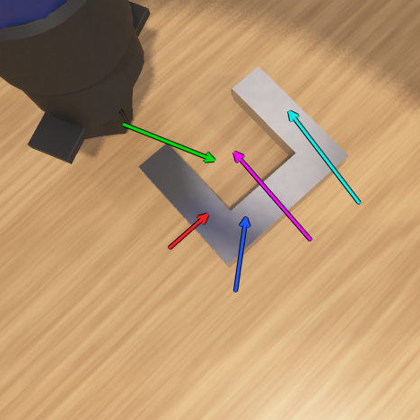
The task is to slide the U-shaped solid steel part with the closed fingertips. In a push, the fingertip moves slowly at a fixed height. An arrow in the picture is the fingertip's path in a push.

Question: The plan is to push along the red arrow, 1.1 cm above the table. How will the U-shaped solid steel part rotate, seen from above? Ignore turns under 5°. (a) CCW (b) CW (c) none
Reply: c
